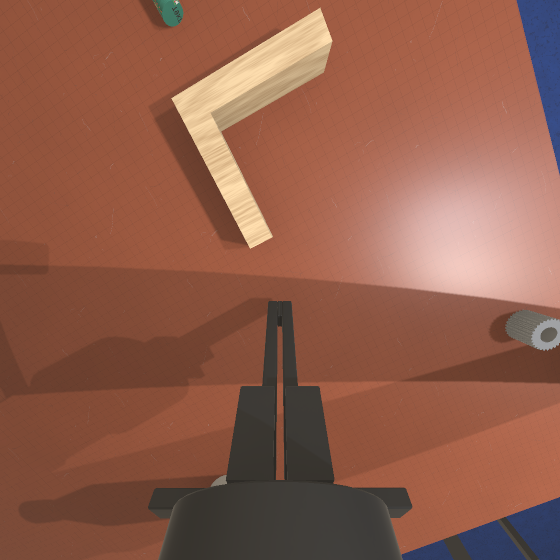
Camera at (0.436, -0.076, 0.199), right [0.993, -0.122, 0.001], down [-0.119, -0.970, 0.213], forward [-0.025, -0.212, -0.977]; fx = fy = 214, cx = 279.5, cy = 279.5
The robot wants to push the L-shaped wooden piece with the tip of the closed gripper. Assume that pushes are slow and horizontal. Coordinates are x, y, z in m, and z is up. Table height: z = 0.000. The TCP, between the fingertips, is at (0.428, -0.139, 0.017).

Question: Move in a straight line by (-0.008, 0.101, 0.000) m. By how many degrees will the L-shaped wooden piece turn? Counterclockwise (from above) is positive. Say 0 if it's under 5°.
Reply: 0

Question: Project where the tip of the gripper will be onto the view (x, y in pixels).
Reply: (254, 188)

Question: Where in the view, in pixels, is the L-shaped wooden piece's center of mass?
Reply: (244, 134)

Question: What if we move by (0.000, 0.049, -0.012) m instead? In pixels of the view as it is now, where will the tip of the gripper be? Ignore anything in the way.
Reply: (273, 250)
